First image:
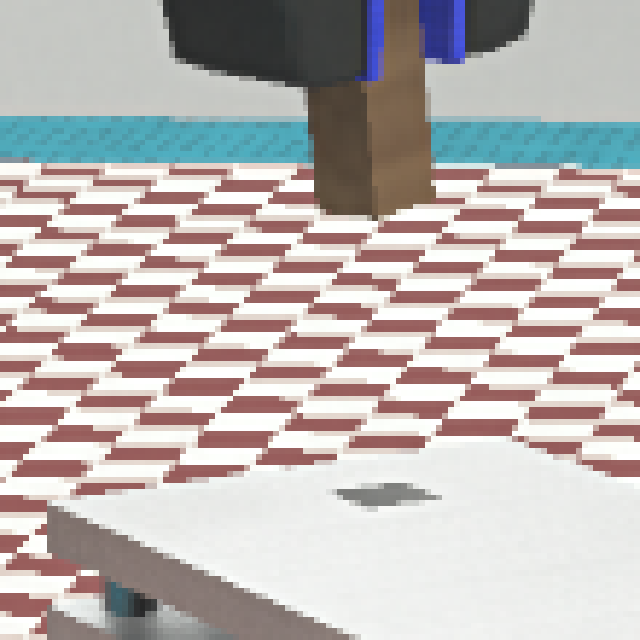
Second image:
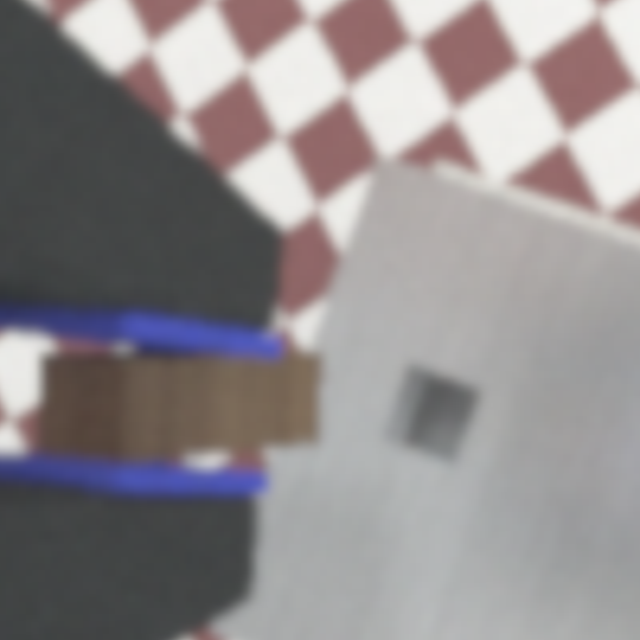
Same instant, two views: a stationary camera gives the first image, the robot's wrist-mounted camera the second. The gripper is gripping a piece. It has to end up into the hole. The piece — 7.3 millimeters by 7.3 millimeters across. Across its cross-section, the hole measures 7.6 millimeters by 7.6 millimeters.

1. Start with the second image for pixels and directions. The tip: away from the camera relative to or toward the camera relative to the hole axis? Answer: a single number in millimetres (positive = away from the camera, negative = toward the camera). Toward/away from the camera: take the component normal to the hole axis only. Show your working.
The second image: tip at [280, 394], hole at [430, 416]
The first image: tip at [376, 206], hole at [385, 495]
Let g be the gap along the axis, d the offset away from the second image's camera, and s the offset downward in the second image
s ≈ -0.3 mm
In the second image it looks 12.0 mm out along the axis: 0.41 g + 0.91 d = 12.0
In the first image it looks 25.9 mm out along the axis: 0.97 g + 0.17 d - 0.16 s = 25.9
Solving: g = 26.4 mm, d = 1.3 mm
Answer: +1.3
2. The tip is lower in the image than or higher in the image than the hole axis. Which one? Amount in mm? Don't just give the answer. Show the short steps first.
Tip at [280, 394], hole at [430, 416]
Gap along the axis ≈ 26.4 mm
Pushed straight in, it lands at [418, 411]
Its miss has a component of 3.1 px up in the image
Scale that way ≈ 11.22 px/mm
Offset = 3.1 / 11.22 = 0.3 mm
Answer: Higher, 0.3 mm
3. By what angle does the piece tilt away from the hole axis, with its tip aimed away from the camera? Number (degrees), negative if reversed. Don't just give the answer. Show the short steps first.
Tip at [280, 394]
20 mm back along its center line: [144, 404]
If it were straight, that would be at [151, 378]
The difference has a component of 4.5 px away from the camera
At about 11.8 px/mm, that's 4.5 / 11.8 = 0.4 mm
Its rear end leans asin(0.4 / 20) = 1° that way, so its tip points toward the camera
Answer: -1
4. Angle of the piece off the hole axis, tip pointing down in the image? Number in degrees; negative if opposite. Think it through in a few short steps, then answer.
Tip at [280, 394]
20 mm back along its center line: [144, 404]
If it were straight, that would be at [151, 378]
The difference has a component of 26.4 px down in the image
At about 13.83 px/mm, that's 26.4 / 13.83 = 1.9 mm
Its rear end leans asin(1.9 / 20) = 5° that way, so its tip points up in the image
Answer: -5
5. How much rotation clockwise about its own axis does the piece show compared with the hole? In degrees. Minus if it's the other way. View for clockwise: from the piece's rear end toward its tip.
-16
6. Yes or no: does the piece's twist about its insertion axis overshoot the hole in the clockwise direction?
No
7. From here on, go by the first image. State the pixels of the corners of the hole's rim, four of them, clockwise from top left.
[325, 491], [401, 481], [444, 498], [368, 509]
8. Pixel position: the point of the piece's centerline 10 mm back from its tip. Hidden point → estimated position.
[366, 97]
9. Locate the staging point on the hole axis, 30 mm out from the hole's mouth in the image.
[383, 168]
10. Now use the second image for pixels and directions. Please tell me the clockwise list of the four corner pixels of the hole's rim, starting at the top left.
[409, 361], [482, 390], [452, 471], [380, 441]
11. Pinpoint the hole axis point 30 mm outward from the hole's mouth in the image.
[272, 396]
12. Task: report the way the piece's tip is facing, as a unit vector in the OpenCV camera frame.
[0.53, -0.08, 0.85]
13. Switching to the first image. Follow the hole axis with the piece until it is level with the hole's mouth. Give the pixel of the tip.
[377, 492]
